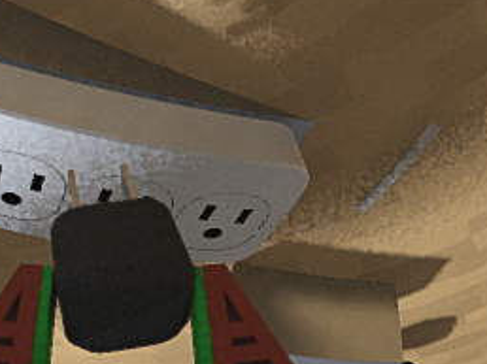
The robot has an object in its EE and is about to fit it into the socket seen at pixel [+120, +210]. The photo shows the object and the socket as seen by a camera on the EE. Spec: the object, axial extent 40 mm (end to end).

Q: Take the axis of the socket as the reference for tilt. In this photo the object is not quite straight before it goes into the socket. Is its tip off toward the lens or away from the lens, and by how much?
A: Away from the lens, 10°

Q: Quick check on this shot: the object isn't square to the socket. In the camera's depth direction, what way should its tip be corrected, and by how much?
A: Toward the camera, 10°

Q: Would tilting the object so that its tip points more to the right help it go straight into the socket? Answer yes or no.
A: yes

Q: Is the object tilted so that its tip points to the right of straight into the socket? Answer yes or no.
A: no

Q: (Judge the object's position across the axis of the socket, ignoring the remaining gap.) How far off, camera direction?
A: 29.0 mm too close to the camera.

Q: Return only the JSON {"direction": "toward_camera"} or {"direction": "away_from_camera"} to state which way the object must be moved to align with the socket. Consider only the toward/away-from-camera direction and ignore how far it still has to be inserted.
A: {"direction": "away_from_camera"}

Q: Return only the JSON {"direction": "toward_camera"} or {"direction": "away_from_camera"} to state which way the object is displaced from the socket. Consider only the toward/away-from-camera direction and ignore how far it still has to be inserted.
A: {"direction": "toward_camera"}

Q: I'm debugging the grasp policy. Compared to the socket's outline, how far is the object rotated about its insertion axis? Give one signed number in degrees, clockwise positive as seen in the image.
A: -16°

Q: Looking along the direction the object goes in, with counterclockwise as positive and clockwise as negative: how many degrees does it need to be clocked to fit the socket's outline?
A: -16°

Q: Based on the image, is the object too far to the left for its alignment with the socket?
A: Yes

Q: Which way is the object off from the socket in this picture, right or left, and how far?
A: Left, 6.2 mm

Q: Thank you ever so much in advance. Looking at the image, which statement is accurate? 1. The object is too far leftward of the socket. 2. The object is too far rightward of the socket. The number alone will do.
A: 1
